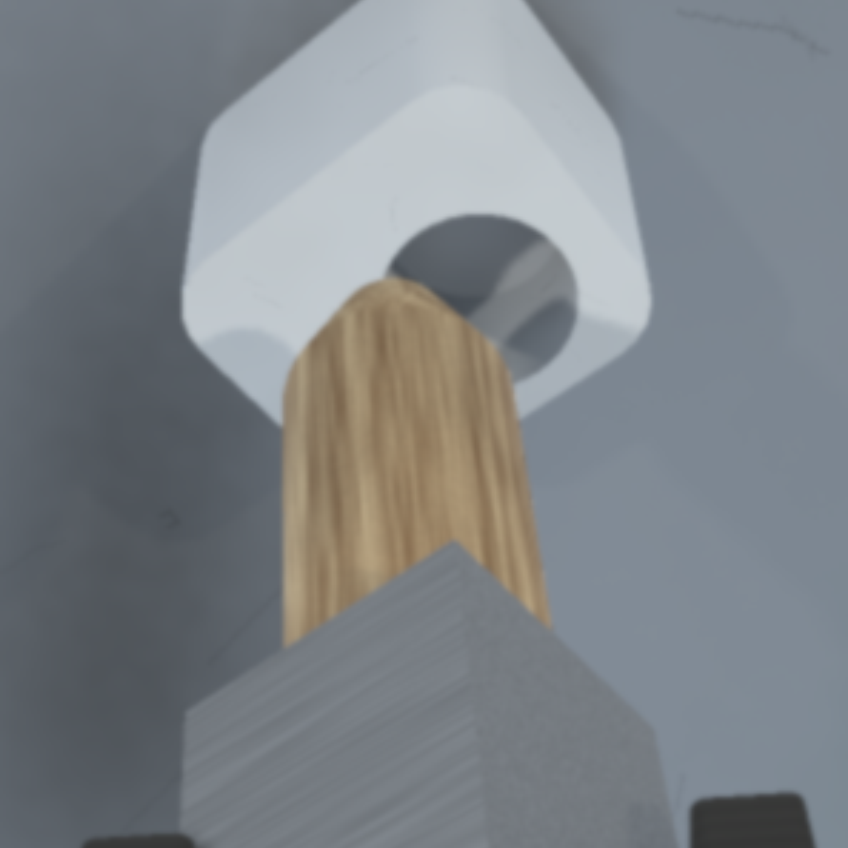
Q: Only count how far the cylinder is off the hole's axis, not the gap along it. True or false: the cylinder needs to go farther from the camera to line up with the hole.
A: True
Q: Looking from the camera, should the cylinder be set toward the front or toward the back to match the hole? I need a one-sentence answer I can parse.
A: It should be set toward the back.
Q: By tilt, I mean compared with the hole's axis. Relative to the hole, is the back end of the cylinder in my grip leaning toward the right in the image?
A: Yes
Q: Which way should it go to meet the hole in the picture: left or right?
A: Right
